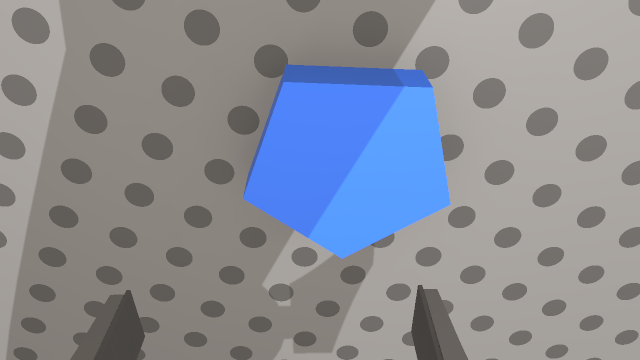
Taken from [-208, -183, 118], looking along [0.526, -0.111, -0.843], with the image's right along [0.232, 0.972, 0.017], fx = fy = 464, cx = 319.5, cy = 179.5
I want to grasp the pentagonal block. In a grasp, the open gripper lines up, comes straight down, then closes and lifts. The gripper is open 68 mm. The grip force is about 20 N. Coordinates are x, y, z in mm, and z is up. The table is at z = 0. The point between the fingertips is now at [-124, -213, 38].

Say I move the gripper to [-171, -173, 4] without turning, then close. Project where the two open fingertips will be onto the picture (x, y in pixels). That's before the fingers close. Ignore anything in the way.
[246, 47] and [522, 44]

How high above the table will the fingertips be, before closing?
4 mm

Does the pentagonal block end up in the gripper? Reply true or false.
false

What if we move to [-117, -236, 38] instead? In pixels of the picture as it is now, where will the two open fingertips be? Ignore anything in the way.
[65, 345] and [328, 340]

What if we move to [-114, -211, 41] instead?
[160, 346] and [429, 341]
